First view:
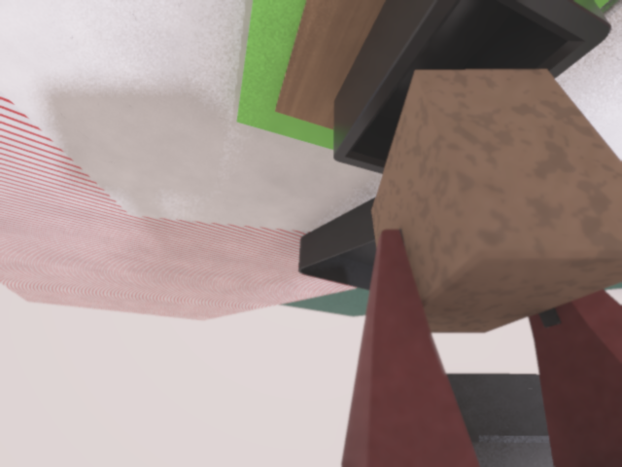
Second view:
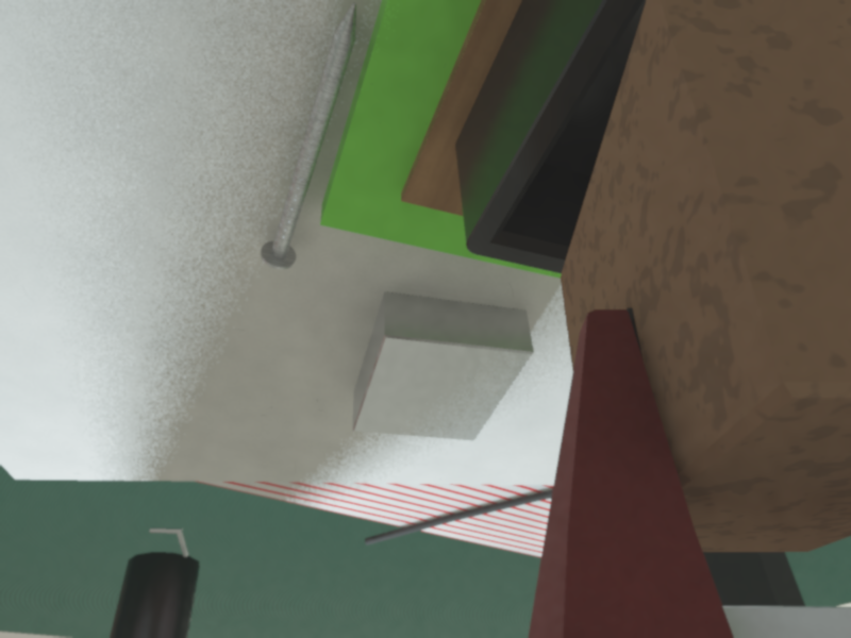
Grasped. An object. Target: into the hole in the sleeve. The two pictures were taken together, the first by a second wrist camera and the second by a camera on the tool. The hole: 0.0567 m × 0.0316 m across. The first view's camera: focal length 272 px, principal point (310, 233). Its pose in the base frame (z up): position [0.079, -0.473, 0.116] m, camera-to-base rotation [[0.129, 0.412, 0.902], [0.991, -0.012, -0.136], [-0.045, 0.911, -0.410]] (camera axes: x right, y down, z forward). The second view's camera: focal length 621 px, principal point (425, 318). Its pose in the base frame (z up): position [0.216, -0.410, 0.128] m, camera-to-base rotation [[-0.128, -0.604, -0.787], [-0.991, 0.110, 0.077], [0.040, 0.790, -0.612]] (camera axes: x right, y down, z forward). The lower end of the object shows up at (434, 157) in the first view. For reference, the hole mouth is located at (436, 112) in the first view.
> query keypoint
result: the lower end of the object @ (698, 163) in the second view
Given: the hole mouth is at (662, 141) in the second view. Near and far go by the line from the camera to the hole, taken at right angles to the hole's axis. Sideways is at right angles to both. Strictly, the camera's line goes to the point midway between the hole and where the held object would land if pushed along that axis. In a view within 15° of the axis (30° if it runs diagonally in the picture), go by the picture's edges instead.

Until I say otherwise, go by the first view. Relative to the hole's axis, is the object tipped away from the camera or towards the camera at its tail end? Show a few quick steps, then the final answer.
Leading end at (434, 157)
30 mm back along its center line: (460, 238)
If it were straight, that would be at (449, 243)
The difference has a component of 3.3 px towards the camera
At about 1.34 px/mm, that's 3.3 / 1.34 = 2.5 mm
Its tail end leans asin(2.5 / 30) = 5° that way, so its leading end points away from the camera
Answer: towards
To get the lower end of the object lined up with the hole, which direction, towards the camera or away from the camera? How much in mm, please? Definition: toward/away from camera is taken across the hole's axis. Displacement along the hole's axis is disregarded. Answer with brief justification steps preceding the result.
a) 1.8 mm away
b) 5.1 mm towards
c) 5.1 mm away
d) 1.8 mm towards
The first view: leading end at (434, 157), hole at (436, 112)
The second view: leading end at (698, 163), hole at (662, 141)
Let g be the gap along the axis, d the offset away from the first view's camera, and s the offset to the right in the first view
s ≈ -2.8 mm
In the first view it looks 12.9 mm out along the axis: 0.71 g + 0.7 d + 0.01 s = 12.9
In the second view it looks 5.2 mm out along the axis: 0.67 g - 0.74 d - 0.06 s = 5.2
Solving: g = 13.2 mm, d = 5.1 mm
Answer: b
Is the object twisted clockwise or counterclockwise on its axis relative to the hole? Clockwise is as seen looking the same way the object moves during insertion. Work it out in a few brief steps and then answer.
Across its leading end, its midline runs from (389, 157) to (479, 157)
Matched to the hole, that would run from (396, 145) to (469, 168)
So it's rolled about 20° counterclockwise
Answer: counterclockwise
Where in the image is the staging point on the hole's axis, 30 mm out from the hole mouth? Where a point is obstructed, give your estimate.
(451, 191)
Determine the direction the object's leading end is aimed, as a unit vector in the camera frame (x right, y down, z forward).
[0.00, -0.86, 0.52]
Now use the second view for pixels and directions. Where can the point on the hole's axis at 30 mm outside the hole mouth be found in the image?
(722, 276)
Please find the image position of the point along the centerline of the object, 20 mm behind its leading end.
(733, 275)
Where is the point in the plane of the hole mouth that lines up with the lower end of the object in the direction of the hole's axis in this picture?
(673, 110)
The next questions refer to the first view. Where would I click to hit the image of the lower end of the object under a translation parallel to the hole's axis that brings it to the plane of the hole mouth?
(429, 126)
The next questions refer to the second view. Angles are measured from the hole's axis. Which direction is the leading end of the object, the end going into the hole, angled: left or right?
right
